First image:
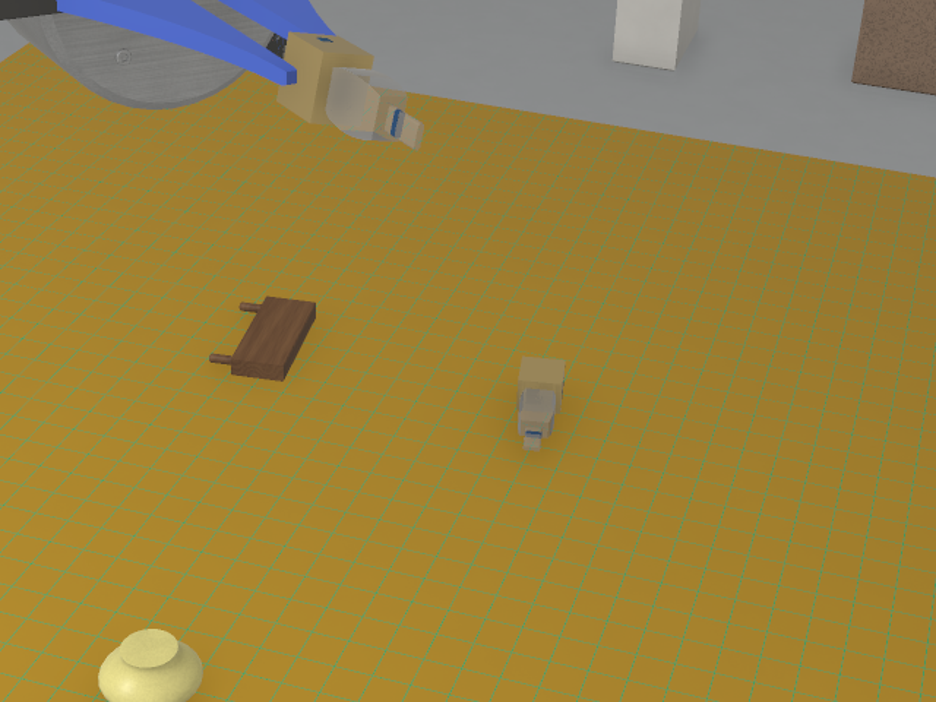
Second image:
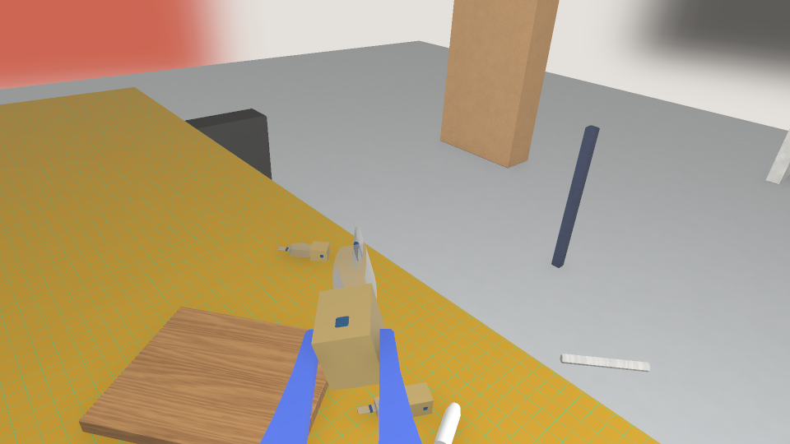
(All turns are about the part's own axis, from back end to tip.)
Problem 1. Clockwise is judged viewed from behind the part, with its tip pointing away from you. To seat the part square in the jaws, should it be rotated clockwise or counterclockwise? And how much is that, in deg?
Clockwise, 12 degrees
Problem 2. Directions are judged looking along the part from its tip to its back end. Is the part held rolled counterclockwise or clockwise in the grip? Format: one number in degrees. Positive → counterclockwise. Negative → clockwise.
-12
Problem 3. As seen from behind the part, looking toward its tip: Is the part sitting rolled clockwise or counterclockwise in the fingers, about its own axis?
Counterclockwise
